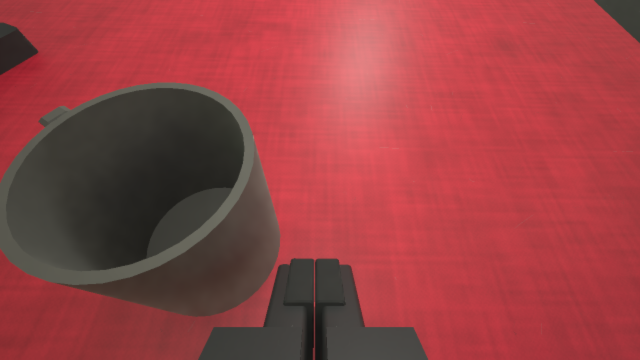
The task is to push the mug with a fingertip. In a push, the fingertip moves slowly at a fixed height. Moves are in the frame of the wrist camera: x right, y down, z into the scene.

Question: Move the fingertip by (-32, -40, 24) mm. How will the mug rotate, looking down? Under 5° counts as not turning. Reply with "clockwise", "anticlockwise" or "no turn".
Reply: anticlockwise

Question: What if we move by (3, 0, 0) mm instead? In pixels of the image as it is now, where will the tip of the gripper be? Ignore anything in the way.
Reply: (323, 289)
